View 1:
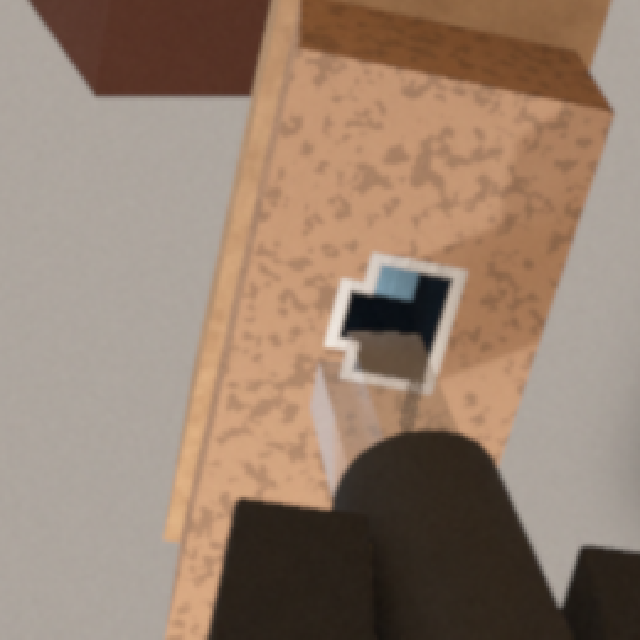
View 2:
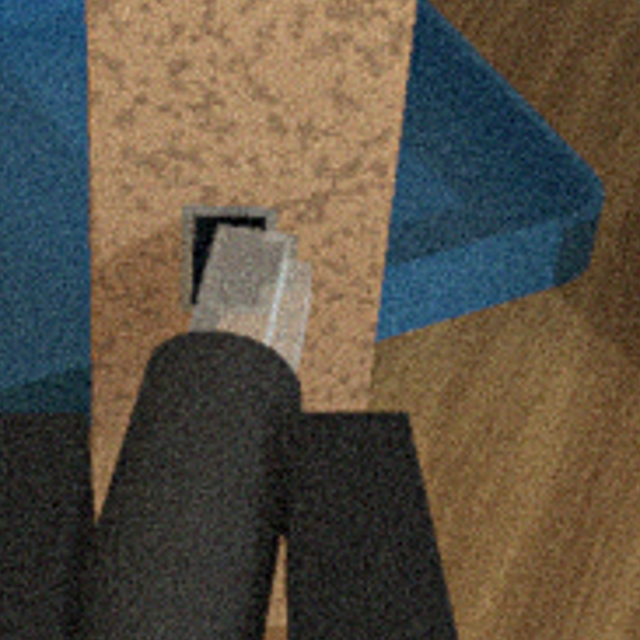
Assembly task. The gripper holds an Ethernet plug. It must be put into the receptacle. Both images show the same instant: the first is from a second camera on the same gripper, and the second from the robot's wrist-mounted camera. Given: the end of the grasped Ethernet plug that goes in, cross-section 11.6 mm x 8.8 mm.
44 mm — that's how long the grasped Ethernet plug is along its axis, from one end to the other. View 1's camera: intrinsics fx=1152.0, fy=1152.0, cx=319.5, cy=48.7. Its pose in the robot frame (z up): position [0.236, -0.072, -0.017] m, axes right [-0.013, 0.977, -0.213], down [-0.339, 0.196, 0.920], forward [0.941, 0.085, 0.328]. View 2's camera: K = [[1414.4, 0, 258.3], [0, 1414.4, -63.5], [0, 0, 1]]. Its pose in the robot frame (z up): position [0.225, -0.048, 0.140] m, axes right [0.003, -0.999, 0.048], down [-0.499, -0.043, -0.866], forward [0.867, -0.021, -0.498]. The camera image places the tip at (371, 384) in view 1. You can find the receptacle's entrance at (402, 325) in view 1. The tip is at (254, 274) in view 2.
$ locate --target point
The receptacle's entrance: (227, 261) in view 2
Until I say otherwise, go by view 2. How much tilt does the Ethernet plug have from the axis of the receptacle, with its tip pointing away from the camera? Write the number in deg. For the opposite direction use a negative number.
1
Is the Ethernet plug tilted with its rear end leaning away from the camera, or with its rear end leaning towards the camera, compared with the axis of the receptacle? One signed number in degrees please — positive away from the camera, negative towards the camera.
-1
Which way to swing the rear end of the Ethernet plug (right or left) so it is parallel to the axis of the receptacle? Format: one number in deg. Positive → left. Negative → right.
-10
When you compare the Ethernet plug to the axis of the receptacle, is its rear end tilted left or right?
Left
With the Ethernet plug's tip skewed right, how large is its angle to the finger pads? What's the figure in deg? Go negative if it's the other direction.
10
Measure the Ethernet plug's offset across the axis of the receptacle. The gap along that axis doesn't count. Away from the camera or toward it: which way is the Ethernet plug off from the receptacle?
toward
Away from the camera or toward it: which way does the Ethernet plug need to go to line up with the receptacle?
away
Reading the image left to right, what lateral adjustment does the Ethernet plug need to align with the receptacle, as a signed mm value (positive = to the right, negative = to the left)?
-2.6 mm
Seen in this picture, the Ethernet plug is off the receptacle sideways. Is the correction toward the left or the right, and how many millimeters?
Toward the left, 2.6 mm
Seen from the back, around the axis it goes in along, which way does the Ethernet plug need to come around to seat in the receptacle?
Clockwise
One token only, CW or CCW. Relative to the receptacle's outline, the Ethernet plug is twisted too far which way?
CCW
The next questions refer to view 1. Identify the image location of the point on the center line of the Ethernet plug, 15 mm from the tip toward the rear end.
(411, 503)
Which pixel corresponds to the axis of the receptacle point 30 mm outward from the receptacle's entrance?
(430, 561)
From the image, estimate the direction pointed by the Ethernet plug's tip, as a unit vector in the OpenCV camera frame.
[-0.17, -0.37, 0.91]
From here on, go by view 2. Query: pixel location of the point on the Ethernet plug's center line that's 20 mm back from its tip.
(213, 439)
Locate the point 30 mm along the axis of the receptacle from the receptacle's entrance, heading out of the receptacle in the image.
(224, 519)
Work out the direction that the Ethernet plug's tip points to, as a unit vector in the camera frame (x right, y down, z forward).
[0.16, -0.48, 0.86]
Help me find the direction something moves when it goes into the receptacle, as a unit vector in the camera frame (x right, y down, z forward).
[-0.01, -0.50, 0.87]
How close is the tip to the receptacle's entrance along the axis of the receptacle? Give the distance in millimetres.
5.4 mm
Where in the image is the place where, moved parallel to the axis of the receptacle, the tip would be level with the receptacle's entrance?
(253, 235)
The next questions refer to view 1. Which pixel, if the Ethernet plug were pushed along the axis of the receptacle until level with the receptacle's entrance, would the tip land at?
(369, 350)
